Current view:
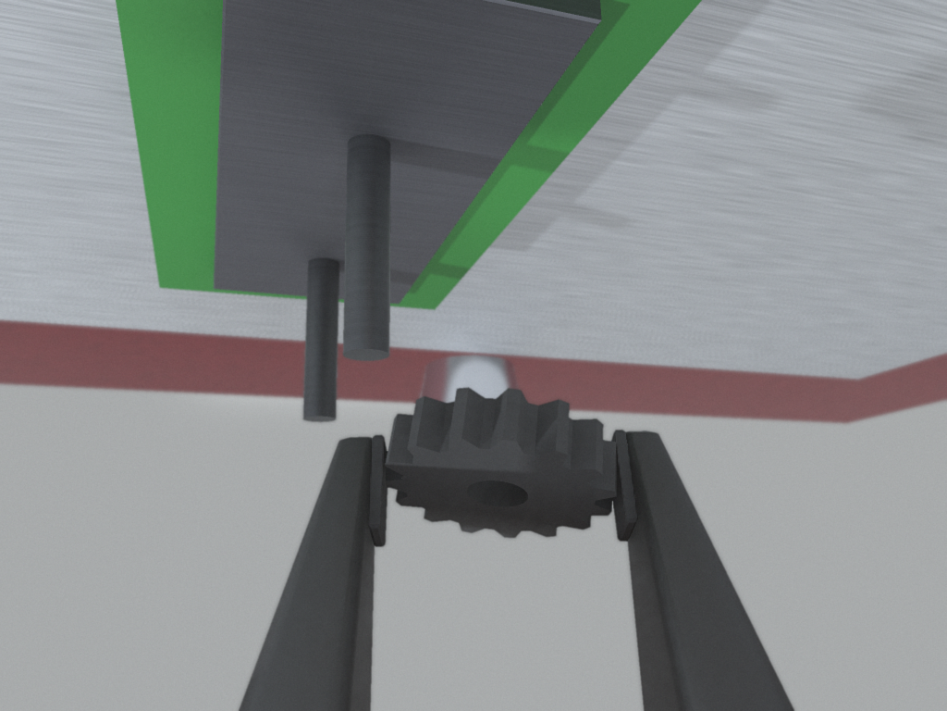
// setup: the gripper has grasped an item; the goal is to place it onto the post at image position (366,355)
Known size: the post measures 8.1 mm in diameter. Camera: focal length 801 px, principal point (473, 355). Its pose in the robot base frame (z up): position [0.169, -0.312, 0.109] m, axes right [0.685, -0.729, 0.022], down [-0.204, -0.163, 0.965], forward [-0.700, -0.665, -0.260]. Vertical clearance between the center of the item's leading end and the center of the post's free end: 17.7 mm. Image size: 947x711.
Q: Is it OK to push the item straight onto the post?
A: No. Tilt the item's rear end 8° right and 18° away from the camera, pivoting on its leading end. Move the item 22.2 mm left and 9.6 mm away from the camera. Then slide it straight on.

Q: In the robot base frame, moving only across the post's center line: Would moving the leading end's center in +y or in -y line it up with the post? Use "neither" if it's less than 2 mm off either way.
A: +y

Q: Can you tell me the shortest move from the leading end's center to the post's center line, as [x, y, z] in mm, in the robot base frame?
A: [-21.7, 10.7, 0.0]

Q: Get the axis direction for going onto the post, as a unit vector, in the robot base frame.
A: [0.00, 0.00, -1.00]

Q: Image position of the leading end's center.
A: (502, 446)

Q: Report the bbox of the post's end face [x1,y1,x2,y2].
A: [342, 348, 389, 361]

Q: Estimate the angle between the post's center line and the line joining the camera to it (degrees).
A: 75°

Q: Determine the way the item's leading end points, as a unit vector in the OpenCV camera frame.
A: [0.11, -0.83, 0.55]

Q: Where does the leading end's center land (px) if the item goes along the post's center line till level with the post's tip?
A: (498, 338)
